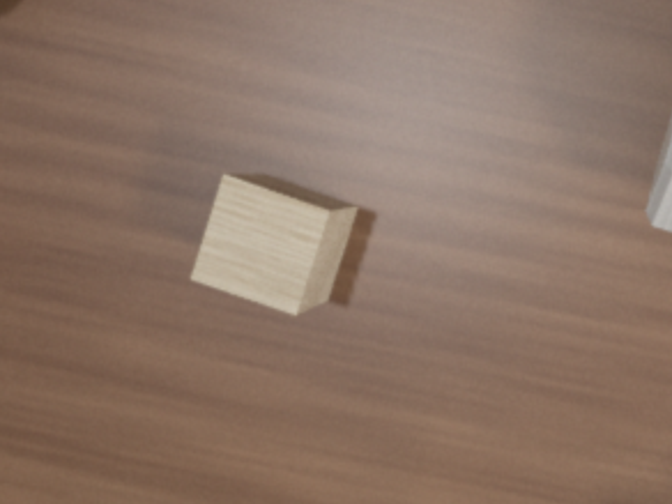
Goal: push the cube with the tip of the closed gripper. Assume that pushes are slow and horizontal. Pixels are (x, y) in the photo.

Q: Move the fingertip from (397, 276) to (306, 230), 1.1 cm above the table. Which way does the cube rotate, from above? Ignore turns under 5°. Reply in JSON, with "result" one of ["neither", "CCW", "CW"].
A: {"result": "CCW"}
